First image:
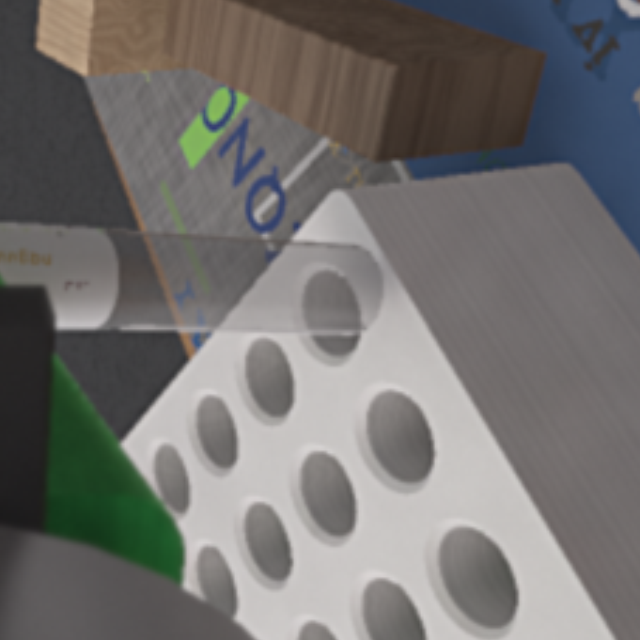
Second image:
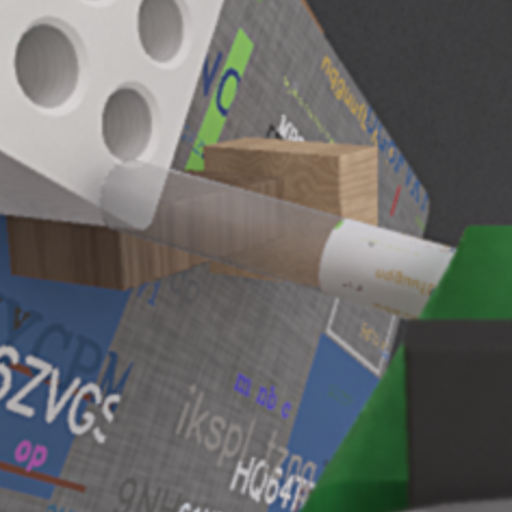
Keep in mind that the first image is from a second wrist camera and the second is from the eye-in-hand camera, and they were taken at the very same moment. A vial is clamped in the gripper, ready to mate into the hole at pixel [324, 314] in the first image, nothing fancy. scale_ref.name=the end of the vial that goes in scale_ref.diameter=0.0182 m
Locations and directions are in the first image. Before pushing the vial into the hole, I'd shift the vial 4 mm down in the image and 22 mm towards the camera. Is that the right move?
Not yet. That move goes the wrong way. Tilt the vial's back end 9° down in the image and 4° away from the camera, pivoting on its tip. Shift the vial 4 mm down in the image and 22 mm away from the camera. Then guide it straight in.
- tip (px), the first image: x=353, y=289
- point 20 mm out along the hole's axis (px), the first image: x=247, y=326
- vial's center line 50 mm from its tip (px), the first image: x=139, y=280
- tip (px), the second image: x=122, y=193
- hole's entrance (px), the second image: x=132, y=125
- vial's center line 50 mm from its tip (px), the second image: x=299, y=245
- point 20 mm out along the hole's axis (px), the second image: x=196, y=129
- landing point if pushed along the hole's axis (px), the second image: x=93, y=190
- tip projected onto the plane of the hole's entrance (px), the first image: x=389, y=283
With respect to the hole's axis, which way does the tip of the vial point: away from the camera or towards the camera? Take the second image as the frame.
towards
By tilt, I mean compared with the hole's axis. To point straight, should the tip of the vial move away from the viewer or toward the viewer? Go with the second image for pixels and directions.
away
